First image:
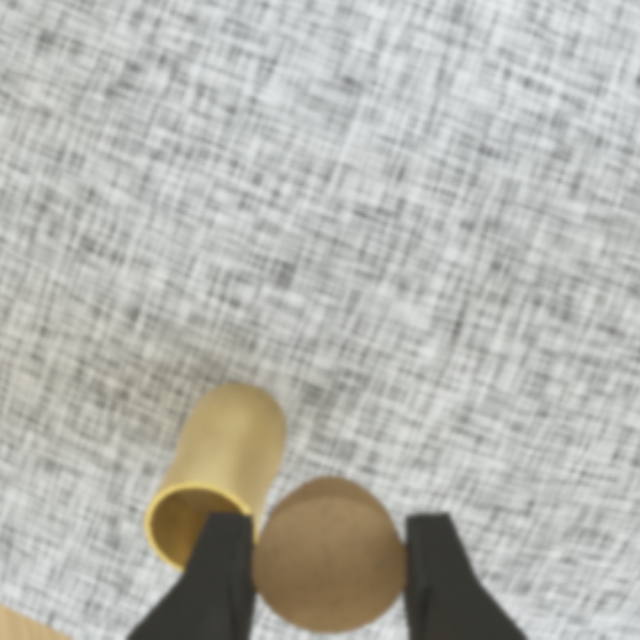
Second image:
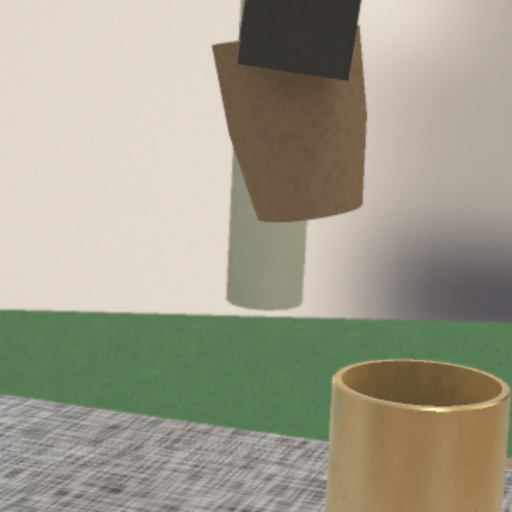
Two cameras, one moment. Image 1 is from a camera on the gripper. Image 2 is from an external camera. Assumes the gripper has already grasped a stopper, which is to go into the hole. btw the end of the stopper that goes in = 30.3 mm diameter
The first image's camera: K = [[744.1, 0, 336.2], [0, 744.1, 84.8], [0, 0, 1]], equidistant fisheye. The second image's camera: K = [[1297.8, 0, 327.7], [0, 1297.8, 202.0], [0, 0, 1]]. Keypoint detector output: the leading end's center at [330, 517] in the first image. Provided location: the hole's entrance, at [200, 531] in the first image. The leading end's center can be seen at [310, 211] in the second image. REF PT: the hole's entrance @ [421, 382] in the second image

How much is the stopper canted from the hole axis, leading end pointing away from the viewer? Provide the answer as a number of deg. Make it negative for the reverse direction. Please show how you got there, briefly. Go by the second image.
If it were straight, the stopper would be seen about 82° from end-on
It's seen about 81° from end-on
Its rear end leans 82 - 81 = 1° toward the viewer, so its leading end points away from the viewer
Final answer: 1
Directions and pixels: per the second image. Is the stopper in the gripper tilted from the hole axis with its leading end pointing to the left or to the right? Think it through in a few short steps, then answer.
Leading end at [310, 211]
30 mm back along its center line: [291, 75]
If it were straight, that would be at [317, 74]
The difference has a component of 25.6 px to the left
At about 4.62 px/mm, that's 25.6 / 4.62 = 5.5 mm
Its rear end leans asin(5.5 / 30) = 11° that way, so its leading end points to the right
Final answer: Right
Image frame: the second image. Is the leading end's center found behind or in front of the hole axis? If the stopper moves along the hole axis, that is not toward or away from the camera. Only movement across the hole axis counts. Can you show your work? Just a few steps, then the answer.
The second image: leading end at [310, 211], hole at [421, 382]
The first image: leading end at [330, 517], hole at [200, 531]
Let g be the gap along the axis, d the offset away from the second image's camera, and s the offset to the right in the second image
s ≈ -24.9 mm
In the second image it looks 35.2 mm out along the axis: 0.96 g + 0.27 d + 0.01 s = 35.2
In the first image it looks 29.8 mm across the axis (right is positive): 0.97 d + 0.23 s = 29.8
Solving: g = 26.6 mm, d = 36.6 mm
Final answer: Behind
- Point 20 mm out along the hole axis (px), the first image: [188, 563]
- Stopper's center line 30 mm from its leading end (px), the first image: [329, 554]
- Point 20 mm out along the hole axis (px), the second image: [428, 281]
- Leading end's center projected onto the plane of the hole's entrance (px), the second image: [303, 330]
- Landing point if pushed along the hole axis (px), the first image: [331, 476]
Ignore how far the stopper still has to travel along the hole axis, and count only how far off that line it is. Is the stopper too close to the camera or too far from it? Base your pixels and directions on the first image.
Too close
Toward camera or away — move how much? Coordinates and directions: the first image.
28.1 mm away from the camera.
